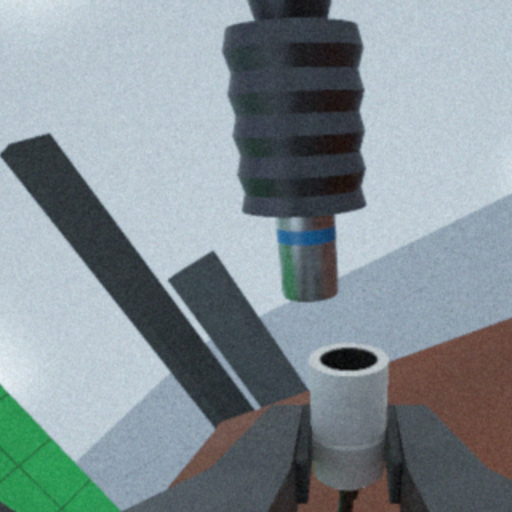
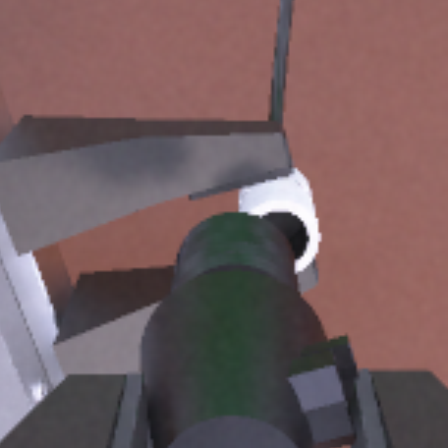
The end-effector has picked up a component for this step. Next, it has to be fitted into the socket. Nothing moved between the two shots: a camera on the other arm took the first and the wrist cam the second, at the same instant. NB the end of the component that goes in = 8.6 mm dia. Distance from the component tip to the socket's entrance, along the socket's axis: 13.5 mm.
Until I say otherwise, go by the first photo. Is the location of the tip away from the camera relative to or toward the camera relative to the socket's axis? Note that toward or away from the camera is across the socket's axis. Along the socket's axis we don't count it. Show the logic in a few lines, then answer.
The first photo: tip at (310, 294), socket at (348, 358)
The second photo: tip at (235, 243), socket at (279, 239)
Let g be the gap along the axis, d the offset away from the first photo's camera, and s the offset to the right in the first photo
s ≈ -6.0 mm
In the first photo it looks 9.8 mm out along the axis: 0.91 g + 0.41 d + 0.01 s = 9.8
In the second photo it looks -6.8 mm across the axis (right is positive): 0.98 d + 0.17 s = -6.8
Solving: g = 13.5 mm, d = -5.9 mm
Answer: Toward
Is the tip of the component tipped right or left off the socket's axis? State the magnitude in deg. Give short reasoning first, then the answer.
Tip at (310, 294)
30 mm back along its center line: (294, 61)
If it were straight, that would be at (302, 61)
The difference has a component of 8.5 px left
At about 7.98 px/mm, that's 8.5 / 7.98 = 1.1 mm
Its back end leans asin(1.1 / 30) = 2° that way, so its tip points right
Answer: Right, 2°
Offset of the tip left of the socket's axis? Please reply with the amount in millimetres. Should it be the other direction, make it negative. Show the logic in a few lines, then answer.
Tip at (310, 294), socket at (348, 358)
Gap along the axis ≈ 13.5 mm
Pushed straight in, it lands at (313, 374)
Its miss has a component of 35.5 px left
Scale that way ≈ 5.92 px/mm
Offset = 35.5 / 5.92 = 6.0 mm
Answer: 6.0
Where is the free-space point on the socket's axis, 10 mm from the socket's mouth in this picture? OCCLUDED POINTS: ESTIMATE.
(348, 303)
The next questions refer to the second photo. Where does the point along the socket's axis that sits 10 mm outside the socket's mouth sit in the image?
(281, 260)
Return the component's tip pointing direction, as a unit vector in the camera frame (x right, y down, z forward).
[0.00, -0.43, 0.90]
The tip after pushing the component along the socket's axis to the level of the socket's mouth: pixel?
(236, 216)
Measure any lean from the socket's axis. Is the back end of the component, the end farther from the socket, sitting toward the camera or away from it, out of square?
Toward the camera
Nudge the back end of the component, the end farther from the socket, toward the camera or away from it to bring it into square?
Away from it
